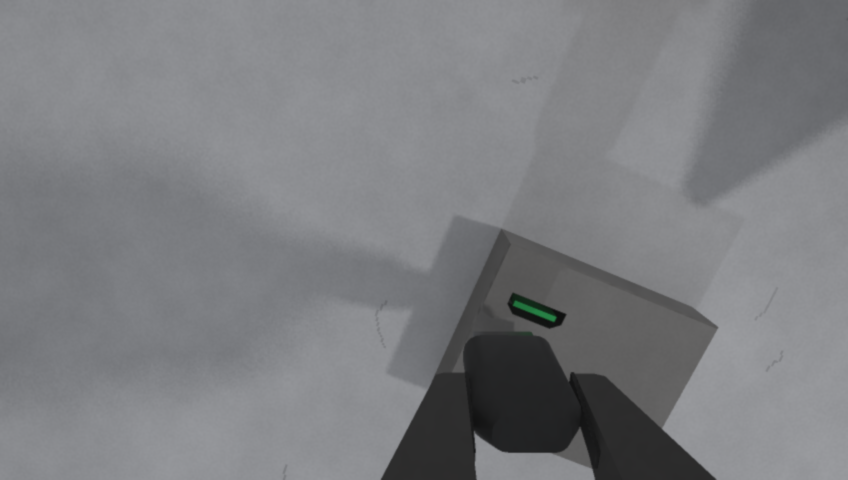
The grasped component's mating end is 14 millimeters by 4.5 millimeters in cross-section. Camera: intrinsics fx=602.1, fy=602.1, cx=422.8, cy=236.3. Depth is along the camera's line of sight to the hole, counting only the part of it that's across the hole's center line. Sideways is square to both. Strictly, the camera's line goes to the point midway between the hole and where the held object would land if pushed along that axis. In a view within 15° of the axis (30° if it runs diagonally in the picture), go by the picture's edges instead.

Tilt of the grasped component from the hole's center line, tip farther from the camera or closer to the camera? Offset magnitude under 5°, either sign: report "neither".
neither
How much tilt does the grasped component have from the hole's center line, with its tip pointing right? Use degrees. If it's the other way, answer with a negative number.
0
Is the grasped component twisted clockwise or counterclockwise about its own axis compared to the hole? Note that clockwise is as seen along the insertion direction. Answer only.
counterclockwise
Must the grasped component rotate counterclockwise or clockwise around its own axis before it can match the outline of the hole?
clockwise
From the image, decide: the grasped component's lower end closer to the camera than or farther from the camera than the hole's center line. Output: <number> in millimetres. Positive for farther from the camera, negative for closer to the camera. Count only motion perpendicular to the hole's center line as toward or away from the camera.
1.6
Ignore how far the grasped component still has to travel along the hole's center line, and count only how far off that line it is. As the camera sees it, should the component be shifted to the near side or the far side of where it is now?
the near side
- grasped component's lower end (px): (501, 339)
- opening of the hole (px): (535, 312)
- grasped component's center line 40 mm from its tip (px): (529, 427)
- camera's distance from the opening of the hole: 15.1 cm
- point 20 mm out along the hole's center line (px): (552, 345)
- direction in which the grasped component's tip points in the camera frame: [0.01, -0.22, 0.98]
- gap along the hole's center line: 3.9 mm
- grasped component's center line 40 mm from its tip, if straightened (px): (532, 428)
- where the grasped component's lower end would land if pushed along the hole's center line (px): (499, 333)
